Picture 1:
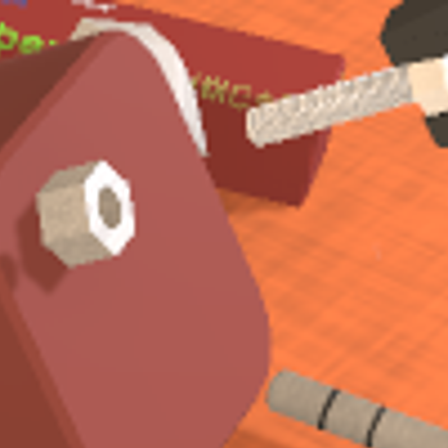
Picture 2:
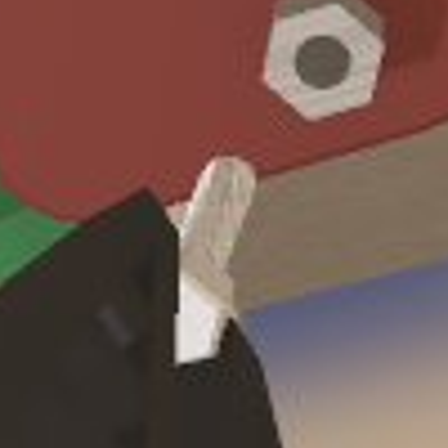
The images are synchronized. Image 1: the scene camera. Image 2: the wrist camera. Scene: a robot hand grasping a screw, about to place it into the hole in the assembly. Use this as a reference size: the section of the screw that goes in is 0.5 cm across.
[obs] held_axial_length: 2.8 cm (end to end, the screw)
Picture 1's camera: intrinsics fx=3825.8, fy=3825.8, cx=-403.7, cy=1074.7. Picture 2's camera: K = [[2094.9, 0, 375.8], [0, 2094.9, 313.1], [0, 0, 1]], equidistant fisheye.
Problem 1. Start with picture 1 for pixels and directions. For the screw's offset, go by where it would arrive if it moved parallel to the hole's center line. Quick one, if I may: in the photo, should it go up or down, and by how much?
Down, 5.1 mm

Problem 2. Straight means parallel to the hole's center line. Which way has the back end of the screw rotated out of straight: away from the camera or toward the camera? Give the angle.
Away from the camera, 6°

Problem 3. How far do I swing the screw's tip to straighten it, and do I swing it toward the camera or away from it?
6°, away from the camera

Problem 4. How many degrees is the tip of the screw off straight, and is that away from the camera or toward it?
6°, toward the camera

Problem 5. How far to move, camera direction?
7.6 mm toward the camera.

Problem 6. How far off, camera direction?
7.6 mm too far from the camera.
